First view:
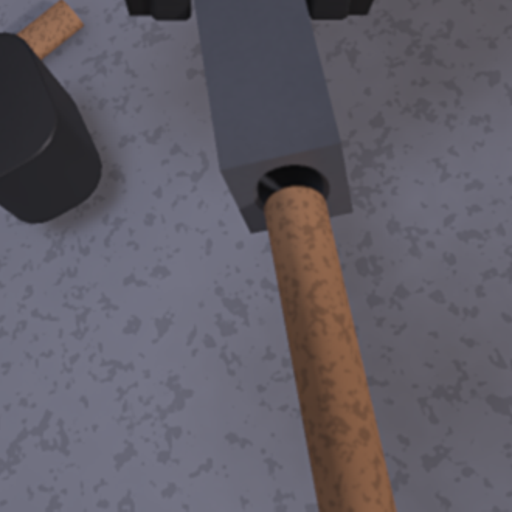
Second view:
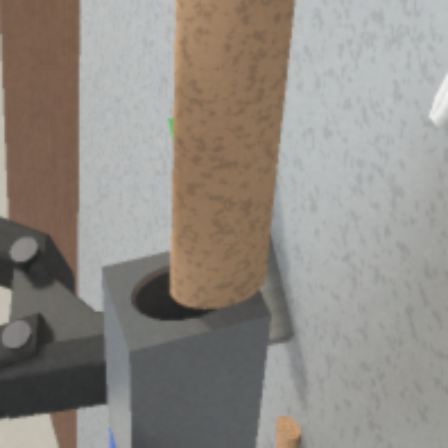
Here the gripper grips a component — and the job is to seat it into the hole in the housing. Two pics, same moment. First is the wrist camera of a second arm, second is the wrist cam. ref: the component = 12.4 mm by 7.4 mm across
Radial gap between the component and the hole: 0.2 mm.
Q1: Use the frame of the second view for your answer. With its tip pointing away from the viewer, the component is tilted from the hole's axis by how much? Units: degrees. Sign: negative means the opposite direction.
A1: 0
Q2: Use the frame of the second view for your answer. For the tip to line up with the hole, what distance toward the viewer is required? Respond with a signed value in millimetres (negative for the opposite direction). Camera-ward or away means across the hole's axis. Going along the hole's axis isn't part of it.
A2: +1.4
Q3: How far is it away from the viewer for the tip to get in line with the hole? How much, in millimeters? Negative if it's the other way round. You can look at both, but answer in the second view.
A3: -1.4
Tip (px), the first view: (295, 209)
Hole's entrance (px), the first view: (291, 193)
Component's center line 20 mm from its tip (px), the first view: (329, 375)
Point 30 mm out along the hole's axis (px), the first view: (348, 469)
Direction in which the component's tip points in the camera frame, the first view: [-0.10, -0.86, 0.51]
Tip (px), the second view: (218, 282)
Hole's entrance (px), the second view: (184, 290)
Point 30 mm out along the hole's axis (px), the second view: (190, 114)
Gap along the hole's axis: 0.1 mm
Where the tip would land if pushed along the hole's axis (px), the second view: (218, 283)
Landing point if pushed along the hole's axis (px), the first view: (295, 208)
